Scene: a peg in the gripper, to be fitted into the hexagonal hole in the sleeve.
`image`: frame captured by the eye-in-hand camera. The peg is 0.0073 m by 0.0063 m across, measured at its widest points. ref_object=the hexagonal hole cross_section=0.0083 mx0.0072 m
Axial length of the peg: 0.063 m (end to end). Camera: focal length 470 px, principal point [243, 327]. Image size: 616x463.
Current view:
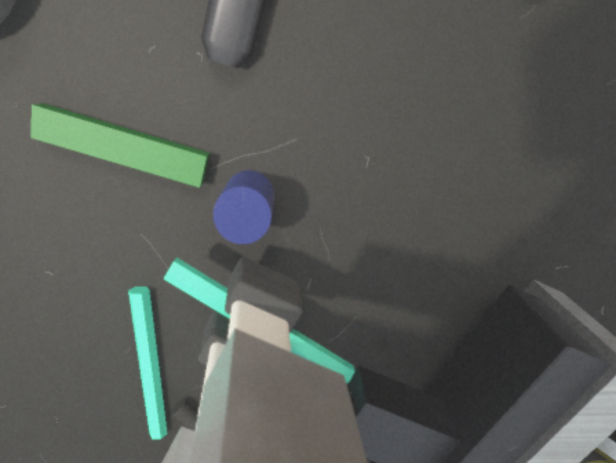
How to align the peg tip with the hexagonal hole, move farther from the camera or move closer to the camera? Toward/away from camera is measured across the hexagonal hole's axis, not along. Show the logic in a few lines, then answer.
Leading end at [347, 375], hexagonal hole at [347, 404]
Gap along the axis ≈ 1.1 mm
Pushed straight in, it lands at [350, 376]
Its miss has a component of 7.1 px farther from the camera
Scale that way ≈ 1.19 px/mm
Offset = 7.1 / 1.19 = 6.0 mm
Final answer: closer

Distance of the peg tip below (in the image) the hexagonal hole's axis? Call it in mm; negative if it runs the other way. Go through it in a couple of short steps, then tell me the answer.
Leading end at [347, 375], hexagonal hole at [347, 404]
Gap along the axis ≈ 1.1 mm
Pushed straight in, it lands at [350, 376]
Its miss has a component of 27.1 px up in the image
Scale that way ≈ 3.28 px/mm
Offset = 27.1 / 3.28 = 8.3 mm
Final answer: -8.3

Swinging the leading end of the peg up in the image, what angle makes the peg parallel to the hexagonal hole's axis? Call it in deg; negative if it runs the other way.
8

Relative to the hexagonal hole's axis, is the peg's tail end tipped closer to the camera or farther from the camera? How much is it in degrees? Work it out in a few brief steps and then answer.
If it were straight, the peg would be seen about 70° from end-on
It's seen about 66° from end-on
Its tail end leans 70 - 66 = 4° closer to the camera, so its leading end points farther from the camera
Final answer: 4° closer

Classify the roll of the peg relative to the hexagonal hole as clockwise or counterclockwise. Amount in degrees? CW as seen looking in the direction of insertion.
Can't tell exactly from this view: probably between 3° clockwise and 25° counterclockwise. I'd look again from closer, or from another side.
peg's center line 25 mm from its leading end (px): [281, 335]
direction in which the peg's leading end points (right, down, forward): [0.84, 0.50, 0.18]
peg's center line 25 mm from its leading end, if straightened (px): [274, 345]
